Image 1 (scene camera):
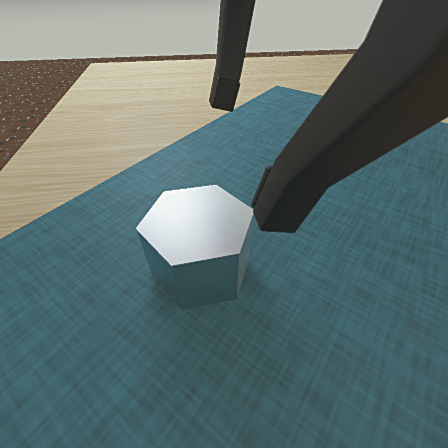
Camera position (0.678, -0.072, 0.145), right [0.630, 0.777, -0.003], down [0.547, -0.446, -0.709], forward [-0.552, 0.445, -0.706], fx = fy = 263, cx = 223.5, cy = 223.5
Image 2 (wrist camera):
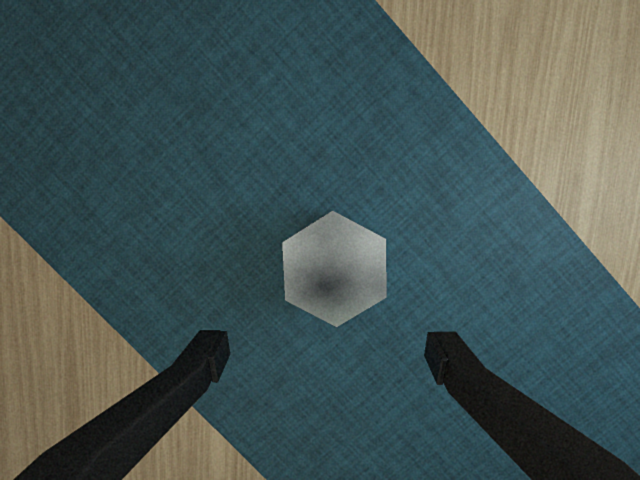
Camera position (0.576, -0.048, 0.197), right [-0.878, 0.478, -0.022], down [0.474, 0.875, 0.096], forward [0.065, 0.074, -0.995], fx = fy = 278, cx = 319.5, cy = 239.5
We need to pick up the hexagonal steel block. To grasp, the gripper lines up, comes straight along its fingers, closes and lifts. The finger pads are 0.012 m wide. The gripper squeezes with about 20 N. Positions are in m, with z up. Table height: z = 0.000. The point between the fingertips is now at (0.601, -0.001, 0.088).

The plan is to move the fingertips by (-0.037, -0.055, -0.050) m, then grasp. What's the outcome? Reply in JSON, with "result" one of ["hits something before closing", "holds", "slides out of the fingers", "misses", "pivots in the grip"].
{"result": "misses"}
